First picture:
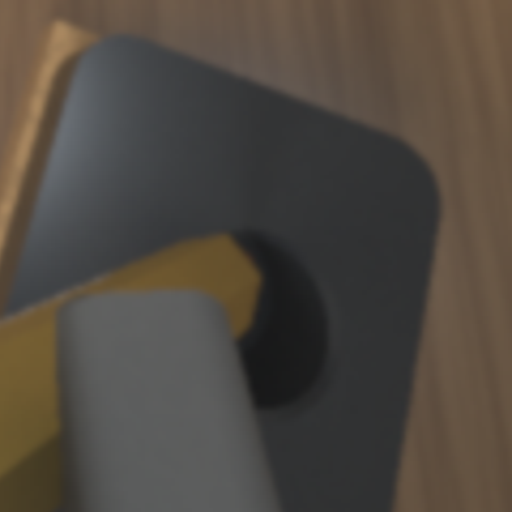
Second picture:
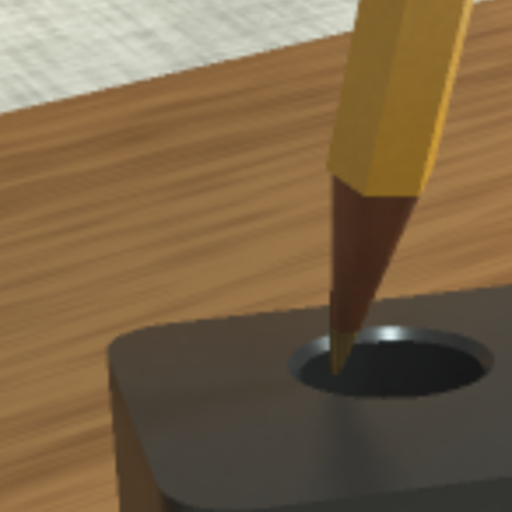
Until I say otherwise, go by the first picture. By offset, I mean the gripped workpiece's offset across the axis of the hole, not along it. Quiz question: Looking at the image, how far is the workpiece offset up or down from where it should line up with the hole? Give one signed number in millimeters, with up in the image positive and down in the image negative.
+5.5 mm
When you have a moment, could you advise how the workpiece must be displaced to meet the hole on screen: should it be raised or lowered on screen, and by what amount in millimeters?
Lowered, 5.5 mm
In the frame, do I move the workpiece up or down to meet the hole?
down
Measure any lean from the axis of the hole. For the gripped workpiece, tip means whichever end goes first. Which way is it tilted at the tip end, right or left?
right
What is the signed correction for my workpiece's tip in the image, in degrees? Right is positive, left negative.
-21°
